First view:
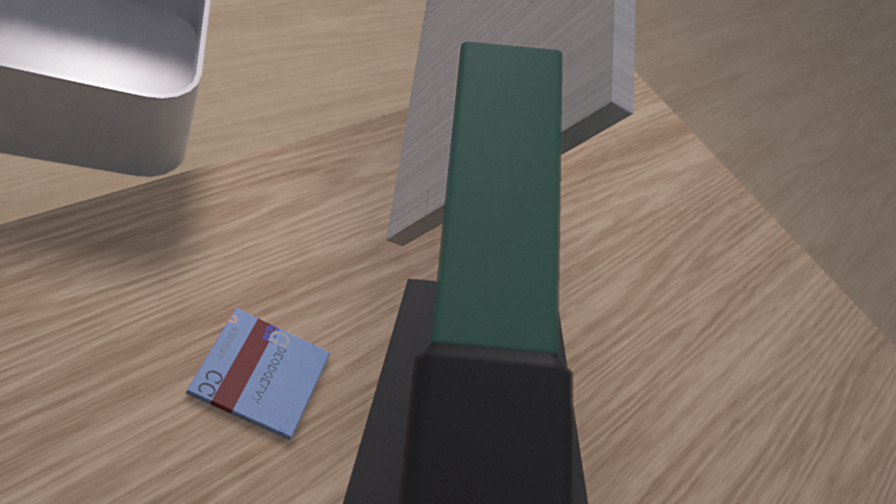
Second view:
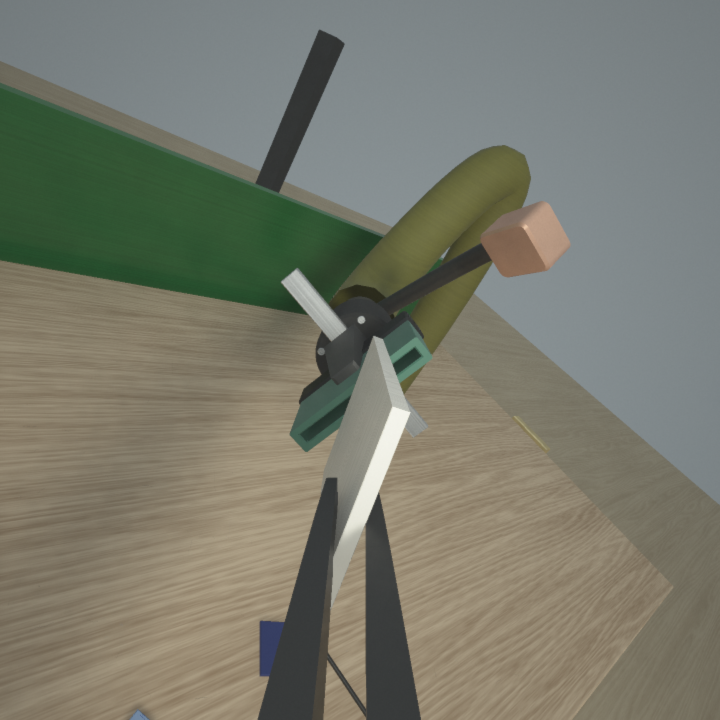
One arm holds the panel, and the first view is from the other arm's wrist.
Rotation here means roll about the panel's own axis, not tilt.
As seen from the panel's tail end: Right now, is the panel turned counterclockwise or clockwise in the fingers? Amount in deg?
20 degrees clockwise
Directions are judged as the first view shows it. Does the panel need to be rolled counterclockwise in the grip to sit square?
No
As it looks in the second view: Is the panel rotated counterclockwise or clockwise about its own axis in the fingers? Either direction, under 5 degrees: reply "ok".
Clockwise
